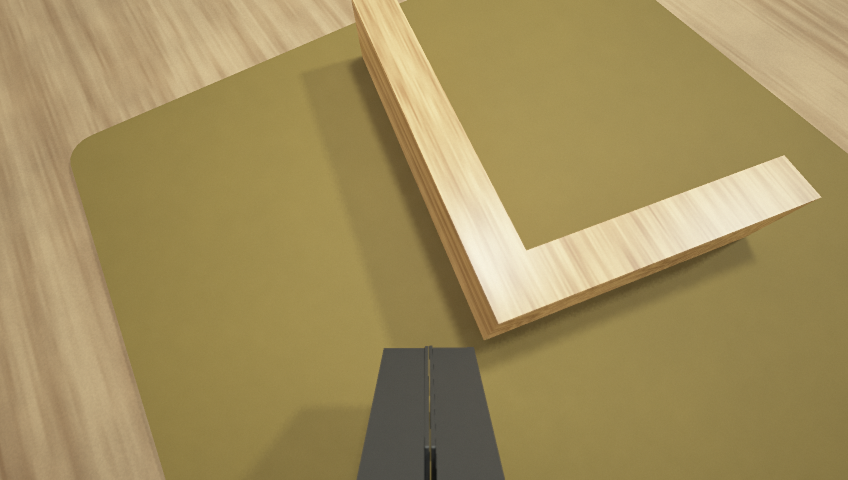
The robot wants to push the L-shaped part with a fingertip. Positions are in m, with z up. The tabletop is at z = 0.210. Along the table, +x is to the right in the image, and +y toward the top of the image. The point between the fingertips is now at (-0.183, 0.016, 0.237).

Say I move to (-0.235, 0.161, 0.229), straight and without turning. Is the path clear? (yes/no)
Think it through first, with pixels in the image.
Path of the gripper's tip: (429, 374) to (309, 27)
Height above the table: 0.027 m to 0.019 m
Nothing is in the way.
Answer: yes
